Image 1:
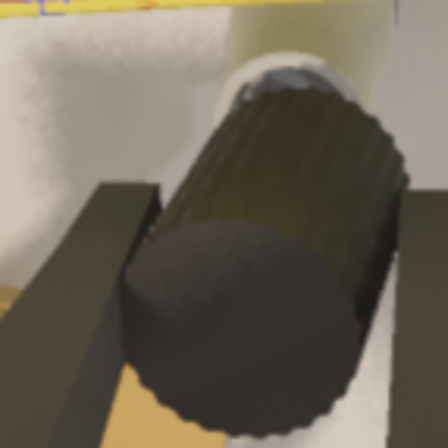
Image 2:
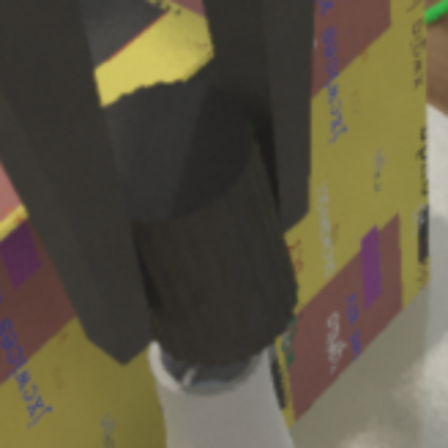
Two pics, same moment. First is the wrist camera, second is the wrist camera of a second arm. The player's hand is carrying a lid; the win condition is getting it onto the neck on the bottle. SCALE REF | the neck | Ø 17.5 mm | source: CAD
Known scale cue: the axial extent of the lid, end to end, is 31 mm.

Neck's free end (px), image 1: x=290, y=126
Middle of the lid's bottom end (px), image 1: x=306, y=186
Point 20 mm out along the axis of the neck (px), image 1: x=273, y=206
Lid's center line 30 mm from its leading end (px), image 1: x=240, y=325
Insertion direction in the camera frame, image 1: [0.00, -0.46, 0.89]
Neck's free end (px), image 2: x=207, y=349
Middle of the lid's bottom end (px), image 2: x=220, y=300
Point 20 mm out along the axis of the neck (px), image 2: x=186, y=256
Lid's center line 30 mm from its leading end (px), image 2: x=166, y=156
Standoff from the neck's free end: 10.4 mm
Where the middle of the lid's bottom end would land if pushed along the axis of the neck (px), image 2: x=230, y=347
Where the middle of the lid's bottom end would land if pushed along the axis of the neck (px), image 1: x=313, y=146
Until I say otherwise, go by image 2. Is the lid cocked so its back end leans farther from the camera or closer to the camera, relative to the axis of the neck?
Closer
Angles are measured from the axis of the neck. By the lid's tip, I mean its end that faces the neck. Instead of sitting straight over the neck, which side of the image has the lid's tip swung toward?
Right
